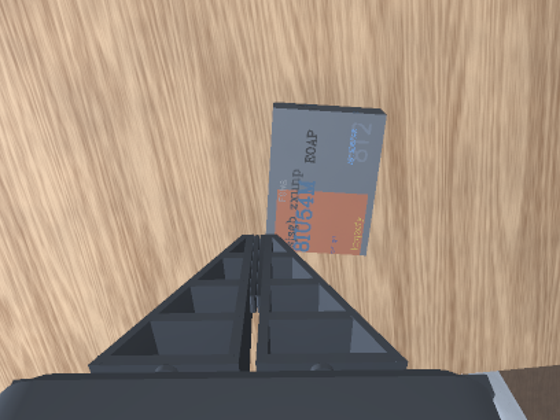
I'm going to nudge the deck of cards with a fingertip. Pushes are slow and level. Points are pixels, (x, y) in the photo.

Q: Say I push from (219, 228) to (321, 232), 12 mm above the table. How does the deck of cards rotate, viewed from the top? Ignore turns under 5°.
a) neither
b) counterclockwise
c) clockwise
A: b
